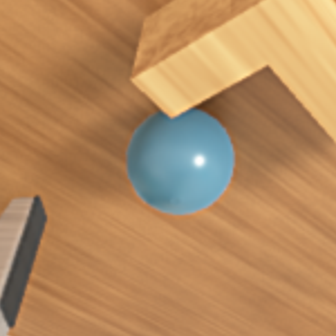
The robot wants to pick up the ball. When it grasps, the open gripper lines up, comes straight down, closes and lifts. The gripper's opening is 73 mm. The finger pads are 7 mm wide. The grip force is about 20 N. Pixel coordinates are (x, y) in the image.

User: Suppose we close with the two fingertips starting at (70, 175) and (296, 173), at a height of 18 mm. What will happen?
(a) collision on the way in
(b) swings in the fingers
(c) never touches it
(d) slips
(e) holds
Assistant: e
